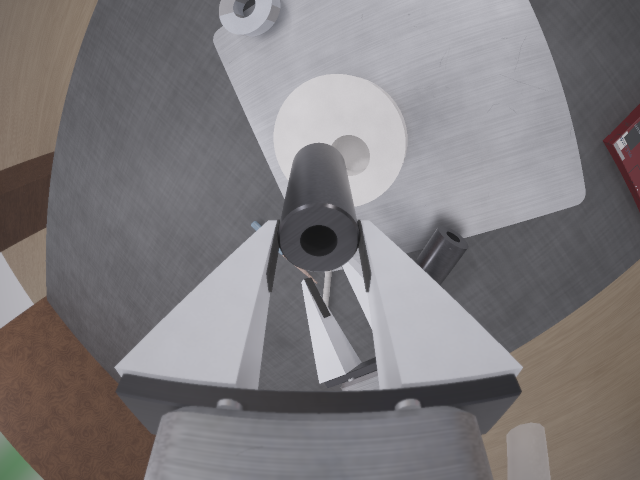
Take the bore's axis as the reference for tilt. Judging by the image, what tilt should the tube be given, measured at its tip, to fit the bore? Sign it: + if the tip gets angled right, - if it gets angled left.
19°
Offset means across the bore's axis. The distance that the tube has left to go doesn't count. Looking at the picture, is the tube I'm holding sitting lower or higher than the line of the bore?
higher
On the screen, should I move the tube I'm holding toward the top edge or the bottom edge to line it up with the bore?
bottom
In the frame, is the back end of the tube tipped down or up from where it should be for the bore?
down
